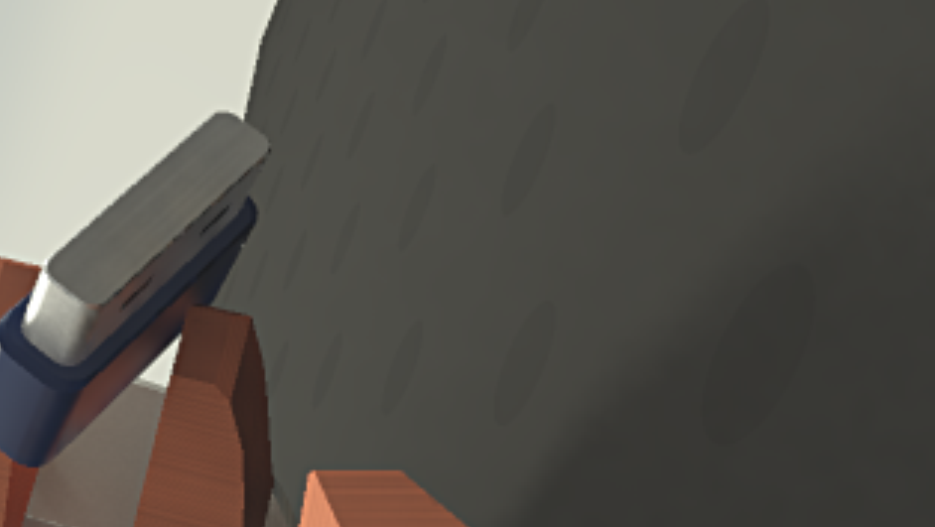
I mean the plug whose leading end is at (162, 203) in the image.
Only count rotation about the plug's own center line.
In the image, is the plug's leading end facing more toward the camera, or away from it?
Toward
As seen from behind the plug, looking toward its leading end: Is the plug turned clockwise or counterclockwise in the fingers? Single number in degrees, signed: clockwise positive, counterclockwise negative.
-24
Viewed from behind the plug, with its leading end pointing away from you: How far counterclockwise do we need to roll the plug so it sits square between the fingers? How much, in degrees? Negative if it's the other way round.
-24
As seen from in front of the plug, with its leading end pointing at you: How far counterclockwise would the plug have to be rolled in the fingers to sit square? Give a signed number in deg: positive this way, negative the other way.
24
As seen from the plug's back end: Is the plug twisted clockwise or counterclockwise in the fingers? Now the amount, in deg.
Counterclockwise, 24°
